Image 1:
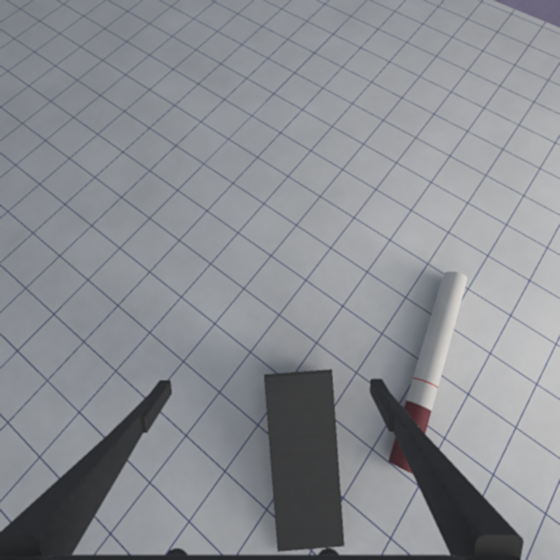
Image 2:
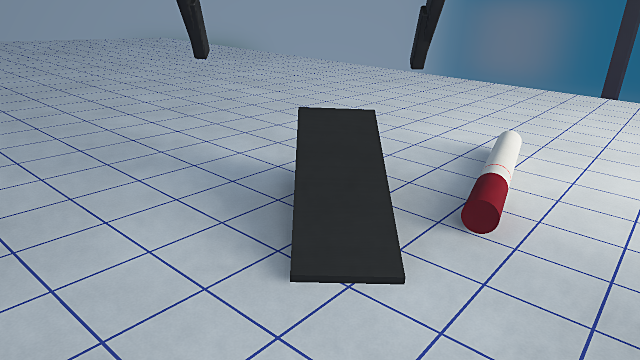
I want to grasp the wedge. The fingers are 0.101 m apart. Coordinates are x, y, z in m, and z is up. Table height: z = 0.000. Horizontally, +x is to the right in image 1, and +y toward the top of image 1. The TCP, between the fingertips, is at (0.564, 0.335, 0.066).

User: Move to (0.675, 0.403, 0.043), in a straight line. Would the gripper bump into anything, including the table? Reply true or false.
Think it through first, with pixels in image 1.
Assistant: Path of the gripper's tip: (270, 386) to (444, 274)
Height above the table: 0.066 m to 0.043 m
Nothing is in the way.
Answer: false
